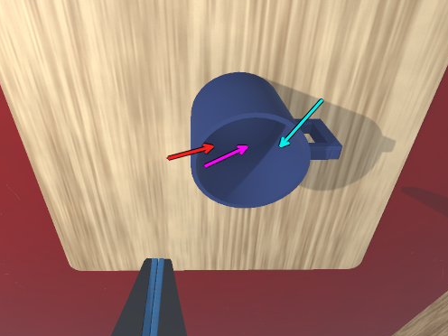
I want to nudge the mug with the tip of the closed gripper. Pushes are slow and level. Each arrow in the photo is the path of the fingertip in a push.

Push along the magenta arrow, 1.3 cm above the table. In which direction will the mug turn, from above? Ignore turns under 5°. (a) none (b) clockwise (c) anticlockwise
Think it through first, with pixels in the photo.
The push goes from [205, 166] to [246, 147].
In the photo, it goes mostly right.
The center of mass is at [247, 132]. Projected to the push's height, it's at [243, 121].
The push's line passes below the center of mass.
Pushing right, below the center of mass, turns it counterclockwise.
Answer: c
